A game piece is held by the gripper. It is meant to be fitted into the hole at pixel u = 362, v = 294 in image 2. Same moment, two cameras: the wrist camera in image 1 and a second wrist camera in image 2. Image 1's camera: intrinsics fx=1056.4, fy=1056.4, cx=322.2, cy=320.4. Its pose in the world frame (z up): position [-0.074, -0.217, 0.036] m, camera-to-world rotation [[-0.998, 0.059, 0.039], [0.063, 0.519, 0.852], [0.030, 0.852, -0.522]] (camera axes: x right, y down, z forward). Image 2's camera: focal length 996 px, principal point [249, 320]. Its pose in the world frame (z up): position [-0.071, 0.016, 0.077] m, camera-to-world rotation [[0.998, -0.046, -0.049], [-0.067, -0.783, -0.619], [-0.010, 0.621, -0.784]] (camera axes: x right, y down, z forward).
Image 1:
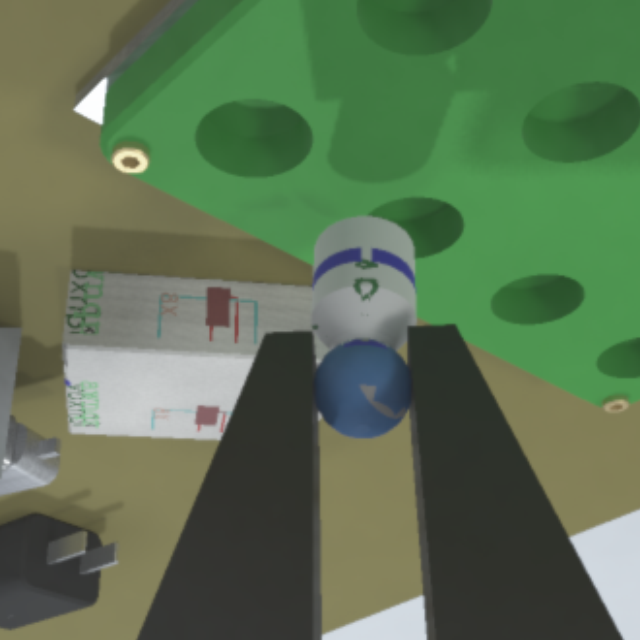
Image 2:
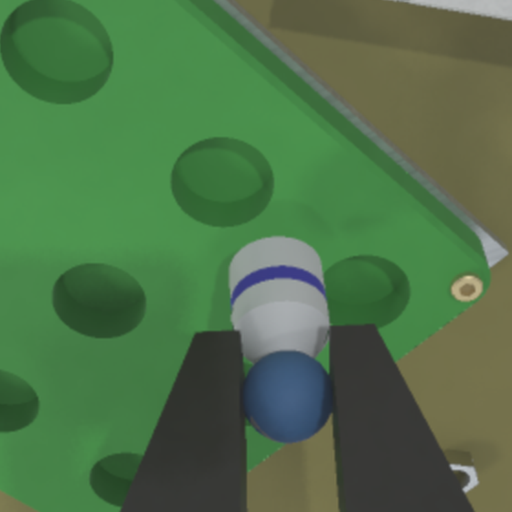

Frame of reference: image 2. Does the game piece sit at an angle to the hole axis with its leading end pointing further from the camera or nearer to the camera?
nearer

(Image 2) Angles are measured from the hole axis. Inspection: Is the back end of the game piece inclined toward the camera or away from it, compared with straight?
The back end is inclined 10° away from the camera.

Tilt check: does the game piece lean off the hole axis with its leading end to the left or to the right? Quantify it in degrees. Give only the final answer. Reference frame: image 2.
left, 3°

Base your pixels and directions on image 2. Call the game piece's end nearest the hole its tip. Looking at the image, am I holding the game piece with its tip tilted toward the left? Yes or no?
Yes

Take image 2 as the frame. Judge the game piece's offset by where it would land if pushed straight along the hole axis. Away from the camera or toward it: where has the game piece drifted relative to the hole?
Toward it

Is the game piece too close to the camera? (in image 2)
Yes.
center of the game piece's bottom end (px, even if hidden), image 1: [364, 250]
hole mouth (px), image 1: [254, 140]
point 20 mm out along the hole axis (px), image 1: [253, 248]
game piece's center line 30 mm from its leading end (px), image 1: [362, 404]
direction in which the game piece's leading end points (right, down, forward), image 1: [0.03, -0.75, 0.66]
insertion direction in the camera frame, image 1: [-0.03, -0.85, 0.52]
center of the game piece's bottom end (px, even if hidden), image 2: [275, 268]
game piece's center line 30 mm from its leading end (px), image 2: [289, 411]
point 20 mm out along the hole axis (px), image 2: [371, 364]
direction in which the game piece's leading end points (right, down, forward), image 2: [-0.05, -0.74, 0.67]
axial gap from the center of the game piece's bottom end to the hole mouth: 11 mm
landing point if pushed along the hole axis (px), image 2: [274, 232]
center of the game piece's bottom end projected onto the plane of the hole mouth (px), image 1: [360, 194]

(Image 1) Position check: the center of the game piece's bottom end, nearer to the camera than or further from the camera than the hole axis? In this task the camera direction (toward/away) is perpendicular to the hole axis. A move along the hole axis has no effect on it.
further
